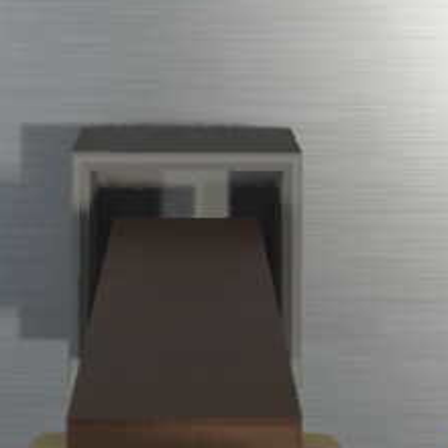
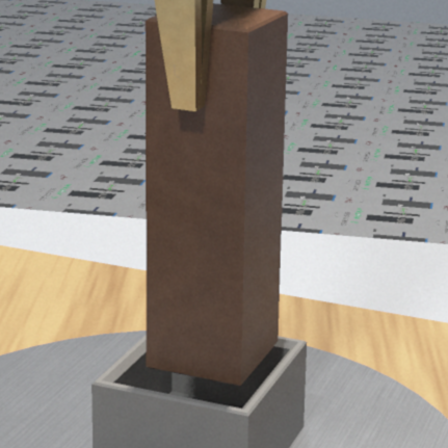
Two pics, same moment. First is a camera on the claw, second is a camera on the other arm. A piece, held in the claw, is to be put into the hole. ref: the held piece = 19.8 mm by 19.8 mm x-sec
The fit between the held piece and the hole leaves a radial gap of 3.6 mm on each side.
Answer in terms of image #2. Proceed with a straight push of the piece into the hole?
Yes. It's lined up and straight, so slide it straight in.

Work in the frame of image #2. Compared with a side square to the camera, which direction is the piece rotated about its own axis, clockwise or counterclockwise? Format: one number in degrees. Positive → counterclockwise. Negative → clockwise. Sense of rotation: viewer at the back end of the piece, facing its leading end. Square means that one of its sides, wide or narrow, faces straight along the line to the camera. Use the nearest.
-23

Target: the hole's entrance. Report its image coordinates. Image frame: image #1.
(185, 270)

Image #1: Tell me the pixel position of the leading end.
(185, 289)

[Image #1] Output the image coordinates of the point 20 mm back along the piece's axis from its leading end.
(185, 339)

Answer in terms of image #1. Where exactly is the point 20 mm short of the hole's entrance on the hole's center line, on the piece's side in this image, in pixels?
(185, 317)

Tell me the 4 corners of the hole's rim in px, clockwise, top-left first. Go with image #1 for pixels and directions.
(89, 172), (283, 172), (282, 370), (87, 370)

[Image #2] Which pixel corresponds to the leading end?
(213, 355)

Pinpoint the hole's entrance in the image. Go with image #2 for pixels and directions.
(204, 360)

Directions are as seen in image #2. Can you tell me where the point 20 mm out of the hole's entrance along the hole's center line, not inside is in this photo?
(205, 268)

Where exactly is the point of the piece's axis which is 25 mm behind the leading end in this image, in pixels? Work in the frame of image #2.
(215, 239)

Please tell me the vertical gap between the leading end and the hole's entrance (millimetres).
1

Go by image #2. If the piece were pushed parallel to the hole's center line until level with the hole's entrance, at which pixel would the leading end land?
(213, 362)

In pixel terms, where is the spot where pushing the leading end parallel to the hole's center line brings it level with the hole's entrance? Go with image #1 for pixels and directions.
(185, 286)

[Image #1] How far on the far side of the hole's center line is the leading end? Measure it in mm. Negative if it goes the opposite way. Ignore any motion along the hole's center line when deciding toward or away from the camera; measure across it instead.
2

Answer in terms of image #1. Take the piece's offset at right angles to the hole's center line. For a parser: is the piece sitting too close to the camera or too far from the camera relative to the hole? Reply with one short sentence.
It is too far from the camera.
